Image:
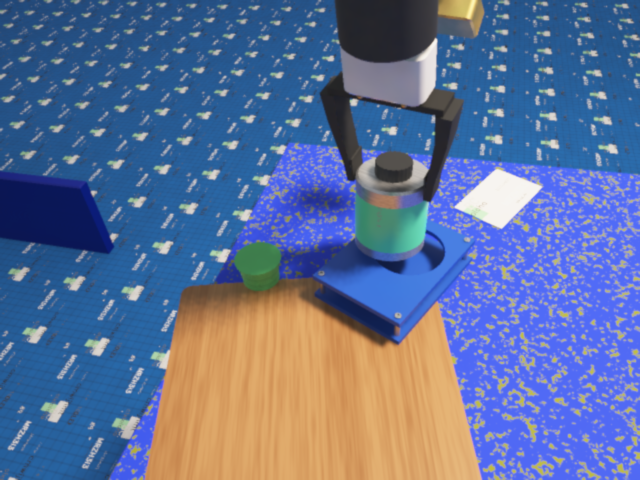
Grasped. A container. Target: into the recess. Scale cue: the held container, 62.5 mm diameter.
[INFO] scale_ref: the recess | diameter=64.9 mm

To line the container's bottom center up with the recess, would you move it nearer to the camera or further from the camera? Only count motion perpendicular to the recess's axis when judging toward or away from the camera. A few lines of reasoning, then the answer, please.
Bottom at (389, 240), recess at (408, 249)
Gap along the axis ≈ 3.7 mm
Pushed straight in, it lands at (389, 243)
Its miss has a component of 5.2 px further from the camera
Scale that way ≈ 0.75 px/mm
Offset = 5.2 / 0.75 = 6.9 mm
=> Nearer
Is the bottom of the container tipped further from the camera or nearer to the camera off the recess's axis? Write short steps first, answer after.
Bottom at (389, 240)
50 mm back along its center line: (392, 194)
If it were straight, that would be at (390, 197)
The difference has a component of 2.7 px further from the camera
At about 0.73 px/mm, that's 2.7 / 0.73 = 3.7 mm
Its top leans asin(3.7 / 50) = 4° that way, so its bottom points nearer to the camera
=> Nearer
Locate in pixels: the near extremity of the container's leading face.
(387, 261)
